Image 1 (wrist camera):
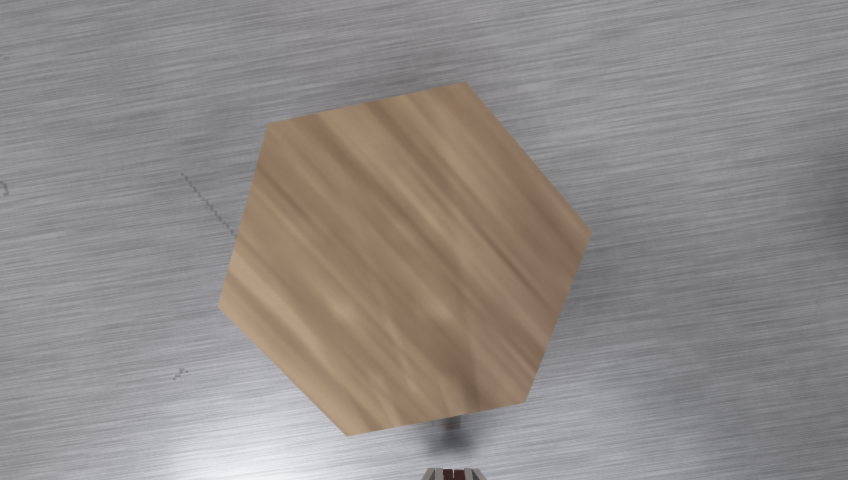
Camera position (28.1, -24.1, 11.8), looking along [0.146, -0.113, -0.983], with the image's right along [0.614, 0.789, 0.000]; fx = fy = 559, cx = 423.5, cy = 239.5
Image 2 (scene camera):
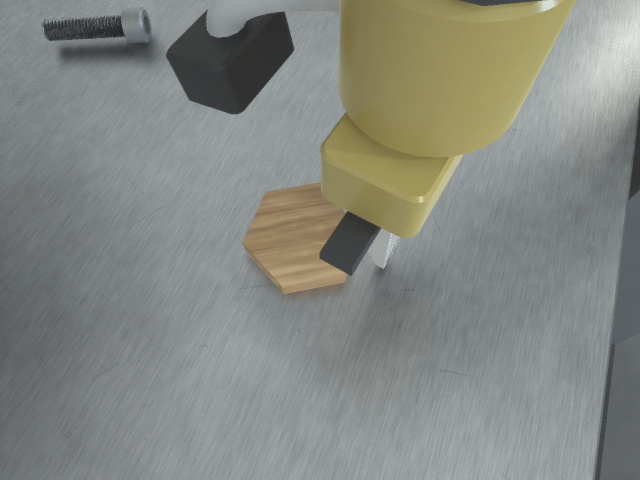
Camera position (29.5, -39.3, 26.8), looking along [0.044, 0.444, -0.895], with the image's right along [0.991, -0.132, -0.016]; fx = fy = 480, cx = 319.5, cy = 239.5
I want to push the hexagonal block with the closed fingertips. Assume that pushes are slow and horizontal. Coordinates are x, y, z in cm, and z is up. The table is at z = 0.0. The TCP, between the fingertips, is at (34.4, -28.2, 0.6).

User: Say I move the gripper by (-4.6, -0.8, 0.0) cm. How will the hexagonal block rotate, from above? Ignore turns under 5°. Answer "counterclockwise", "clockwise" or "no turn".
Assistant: clockwise

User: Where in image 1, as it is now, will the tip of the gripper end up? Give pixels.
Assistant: (290, 345)

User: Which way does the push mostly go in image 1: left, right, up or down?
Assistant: left

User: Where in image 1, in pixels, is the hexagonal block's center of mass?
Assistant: (403, 262)
